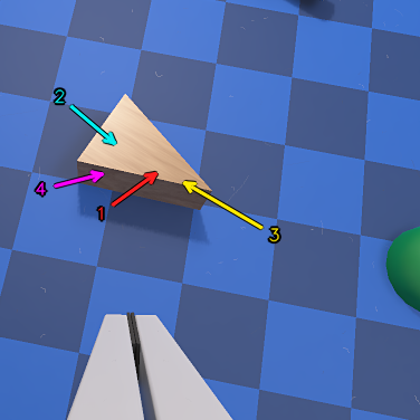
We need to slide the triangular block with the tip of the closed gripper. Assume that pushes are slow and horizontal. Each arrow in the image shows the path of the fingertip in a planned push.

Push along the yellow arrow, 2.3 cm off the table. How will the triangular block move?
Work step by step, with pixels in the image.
The push goes from (261, 227) to (185, 183).
In the image, it goes mostly left.
The center of mass is at (135, 159). Projected to the push's height, it's at (136, 155).
The push's line passes through the center of mass.
Pushing left, through the center of mass, slides it with almost no turn.
Answer: It slides along with almost no turn.
